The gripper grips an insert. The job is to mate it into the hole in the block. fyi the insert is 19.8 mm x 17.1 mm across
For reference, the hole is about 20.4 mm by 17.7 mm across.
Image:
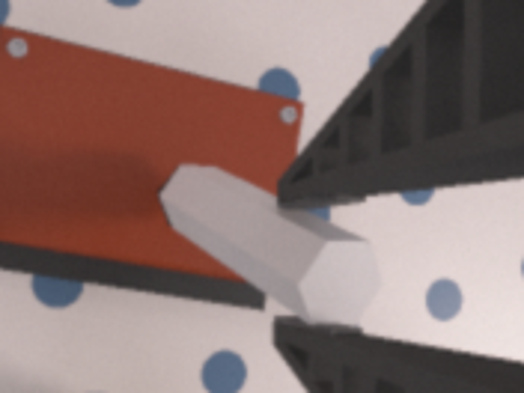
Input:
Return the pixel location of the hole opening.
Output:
(190, 199)
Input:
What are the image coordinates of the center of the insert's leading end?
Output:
(193, 197)
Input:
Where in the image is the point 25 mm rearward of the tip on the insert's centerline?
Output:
(234, 220)
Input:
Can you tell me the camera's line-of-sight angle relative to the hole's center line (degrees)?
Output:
15
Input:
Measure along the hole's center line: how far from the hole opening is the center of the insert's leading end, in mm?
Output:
Unclear when looking along the axis: roughly 7 to 31 mm. A look from the side would settle it.
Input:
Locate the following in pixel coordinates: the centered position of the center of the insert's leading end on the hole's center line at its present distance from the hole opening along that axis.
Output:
(204, 195)
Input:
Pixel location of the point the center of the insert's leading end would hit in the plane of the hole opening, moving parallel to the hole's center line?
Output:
(180, 200)
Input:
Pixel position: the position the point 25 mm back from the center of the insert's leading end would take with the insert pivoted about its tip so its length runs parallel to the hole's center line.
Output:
(220, 190)
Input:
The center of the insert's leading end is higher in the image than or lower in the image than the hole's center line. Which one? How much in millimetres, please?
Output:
0.5 mm lower
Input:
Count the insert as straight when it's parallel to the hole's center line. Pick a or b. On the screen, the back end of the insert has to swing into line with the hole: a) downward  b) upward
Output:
b
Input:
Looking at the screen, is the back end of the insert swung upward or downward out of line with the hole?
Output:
downward
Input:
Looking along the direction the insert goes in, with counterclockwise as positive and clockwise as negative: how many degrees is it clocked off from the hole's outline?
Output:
8°
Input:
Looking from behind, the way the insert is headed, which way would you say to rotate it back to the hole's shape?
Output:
Clockwise.
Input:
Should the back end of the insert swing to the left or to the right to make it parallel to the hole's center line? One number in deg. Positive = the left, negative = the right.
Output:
9
